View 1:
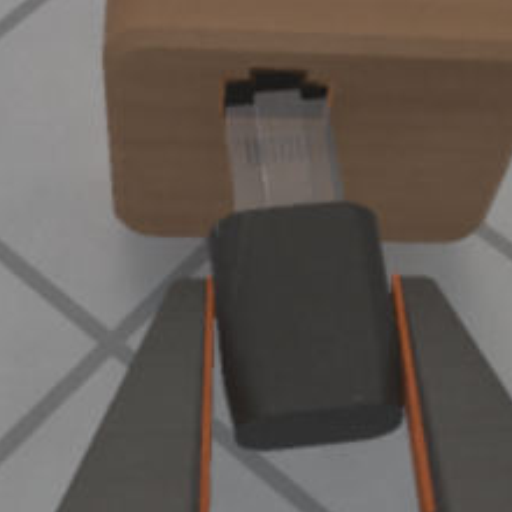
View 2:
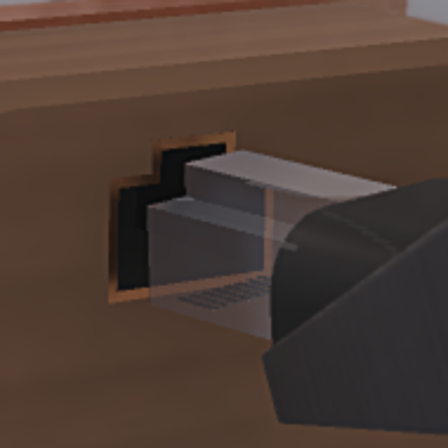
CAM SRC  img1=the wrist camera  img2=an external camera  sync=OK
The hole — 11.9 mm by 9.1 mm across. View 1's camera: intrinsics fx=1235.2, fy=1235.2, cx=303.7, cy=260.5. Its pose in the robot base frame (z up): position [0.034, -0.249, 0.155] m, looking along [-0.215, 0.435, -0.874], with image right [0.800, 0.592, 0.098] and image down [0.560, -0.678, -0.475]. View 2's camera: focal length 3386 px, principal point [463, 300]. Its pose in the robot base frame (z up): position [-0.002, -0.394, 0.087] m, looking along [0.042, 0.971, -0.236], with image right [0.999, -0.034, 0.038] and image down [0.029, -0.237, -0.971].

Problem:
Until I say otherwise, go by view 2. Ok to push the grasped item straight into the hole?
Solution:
No. Tilt the grasped item's rear end 2° toward the bottom of the picture and 5° nearer to the camera, pivoting on its tip. Twist it 4° clockwise, as seen from its rear end. Then guide it straight in.
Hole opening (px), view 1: [274, 101]
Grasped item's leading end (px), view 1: [276, 118]
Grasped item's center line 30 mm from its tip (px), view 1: [309, 354]
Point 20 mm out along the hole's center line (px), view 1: [278, 251]
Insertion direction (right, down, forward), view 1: [-0.03, -0.88, 0.47]
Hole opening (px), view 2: [192, 229]
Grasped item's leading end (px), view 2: [213, 237]
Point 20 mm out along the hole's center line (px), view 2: [381, 291]
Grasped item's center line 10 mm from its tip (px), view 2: [318, 265]
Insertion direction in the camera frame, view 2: [-0.64, -0.20, 0.74]
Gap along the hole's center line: 2.3 mm
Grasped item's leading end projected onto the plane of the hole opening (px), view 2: [193, 231]
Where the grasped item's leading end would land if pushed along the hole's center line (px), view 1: [275, 102]
